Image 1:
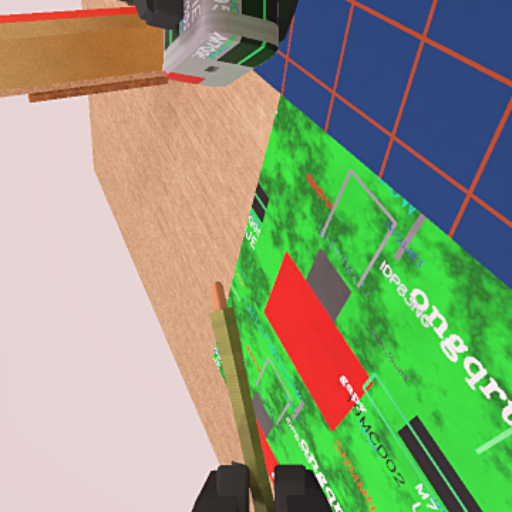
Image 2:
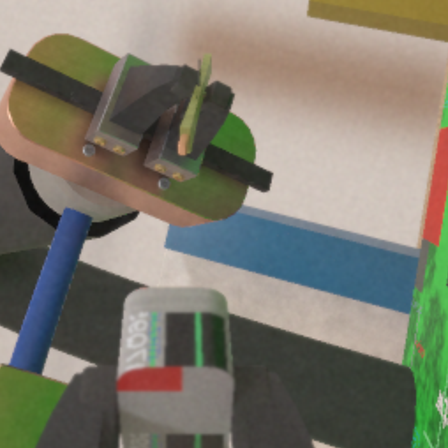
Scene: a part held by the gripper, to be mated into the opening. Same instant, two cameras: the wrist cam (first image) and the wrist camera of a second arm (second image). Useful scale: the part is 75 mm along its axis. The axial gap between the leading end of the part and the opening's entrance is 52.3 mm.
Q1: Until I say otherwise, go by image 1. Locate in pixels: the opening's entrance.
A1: (212, 69)
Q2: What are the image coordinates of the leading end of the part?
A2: (215, 282)
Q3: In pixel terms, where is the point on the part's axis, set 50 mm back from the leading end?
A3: (264, 508)
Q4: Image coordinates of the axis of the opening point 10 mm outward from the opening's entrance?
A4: (212, 109)
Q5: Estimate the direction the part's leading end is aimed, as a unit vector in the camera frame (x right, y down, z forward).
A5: [-0.23, -0.95, 0.22]
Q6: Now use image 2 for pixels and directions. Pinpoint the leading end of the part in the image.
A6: (182, 150)
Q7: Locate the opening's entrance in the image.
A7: (175, 329)
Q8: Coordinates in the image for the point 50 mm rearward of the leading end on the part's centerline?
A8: (201, 85)
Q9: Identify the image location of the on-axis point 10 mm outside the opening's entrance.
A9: (176, 286)
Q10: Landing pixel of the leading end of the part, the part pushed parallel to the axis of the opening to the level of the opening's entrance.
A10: (182, 326)
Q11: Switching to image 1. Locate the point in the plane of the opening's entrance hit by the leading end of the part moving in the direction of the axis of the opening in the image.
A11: (215, 71)
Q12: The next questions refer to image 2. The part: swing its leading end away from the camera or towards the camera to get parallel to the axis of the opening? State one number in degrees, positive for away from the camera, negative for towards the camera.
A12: 13.3
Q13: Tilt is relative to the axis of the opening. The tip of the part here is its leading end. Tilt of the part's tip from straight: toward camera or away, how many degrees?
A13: Toward, 13.3°
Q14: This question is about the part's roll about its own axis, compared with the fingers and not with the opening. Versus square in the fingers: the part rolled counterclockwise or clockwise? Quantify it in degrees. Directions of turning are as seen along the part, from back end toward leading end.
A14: Hard to tell from this view: probably between 57.0 degrees clockwise and 23.0 degrees clockwise. A closer look or another angle would help.
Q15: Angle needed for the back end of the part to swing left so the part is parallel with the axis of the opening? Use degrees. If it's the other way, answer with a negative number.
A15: 7.7
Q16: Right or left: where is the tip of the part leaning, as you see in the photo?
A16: left
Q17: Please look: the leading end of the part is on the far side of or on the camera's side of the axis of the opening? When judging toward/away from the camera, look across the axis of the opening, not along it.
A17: Camera's side
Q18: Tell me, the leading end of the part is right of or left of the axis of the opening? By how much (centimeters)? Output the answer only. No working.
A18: Right, 0.12 cm
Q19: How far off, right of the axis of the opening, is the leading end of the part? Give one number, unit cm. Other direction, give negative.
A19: 0.12
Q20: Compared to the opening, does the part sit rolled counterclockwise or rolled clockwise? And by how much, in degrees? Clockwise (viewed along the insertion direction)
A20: Can't tell exactly from this view: probably between 10.0 degrees clockwise and 24.0 degrees counterclockwise. I'd look again from closer, or from another side.
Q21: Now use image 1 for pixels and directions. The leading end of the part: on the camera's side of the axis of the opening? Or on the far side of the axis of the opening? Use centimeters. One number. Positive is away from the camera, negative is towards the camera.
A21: 0.13
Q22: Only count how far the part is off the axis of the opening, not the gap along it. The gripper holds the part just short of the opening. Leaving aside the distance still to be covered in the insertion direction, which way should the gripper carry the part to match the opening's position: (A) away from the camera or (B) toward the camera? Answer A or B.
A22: B
